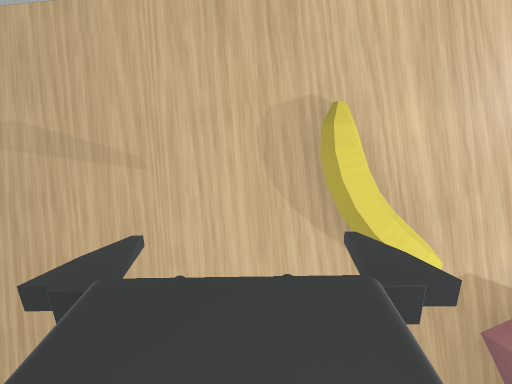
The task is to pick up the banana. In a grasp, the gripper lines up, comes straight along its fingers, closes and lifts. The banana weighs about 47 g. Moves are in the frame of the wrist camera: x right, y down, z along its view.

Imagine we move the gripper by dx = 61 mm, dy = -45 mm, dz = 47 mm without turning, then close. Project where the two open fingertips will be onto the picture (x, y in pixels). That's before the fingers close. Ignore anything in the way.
(267, 157) and (419, 154)

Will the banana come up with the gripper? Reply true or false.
true
